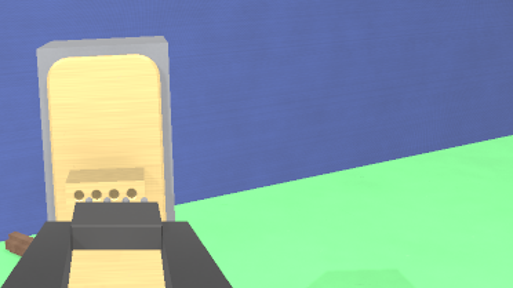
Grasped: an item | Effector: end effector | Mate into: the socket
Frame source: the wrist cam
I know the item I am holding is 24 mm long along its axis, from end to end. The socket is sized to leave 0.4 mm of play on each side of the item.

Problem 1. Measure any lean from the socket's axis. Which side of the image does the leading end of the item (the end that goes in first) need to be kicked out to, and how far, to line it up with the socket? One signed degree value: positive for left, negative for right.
-2°

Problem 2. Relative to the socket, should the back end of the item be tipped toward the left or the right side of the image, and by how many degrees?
Toward the left side, 2 degrees

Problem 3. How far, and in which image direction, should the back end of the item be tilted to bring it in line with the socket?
2° to the left

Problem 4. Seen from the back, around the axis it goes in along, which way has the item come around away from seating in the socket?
Clockwise

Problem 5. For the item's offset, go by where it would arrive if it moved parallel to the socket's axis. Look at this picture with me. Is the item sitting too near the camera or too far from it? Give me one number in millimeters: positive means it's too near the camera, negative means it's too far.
+1.3 mm

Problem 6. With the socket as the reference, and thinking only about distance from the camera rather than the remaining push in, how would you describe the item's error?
Closer to the camera than the target

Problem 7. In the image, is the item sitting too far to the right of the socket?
Yes
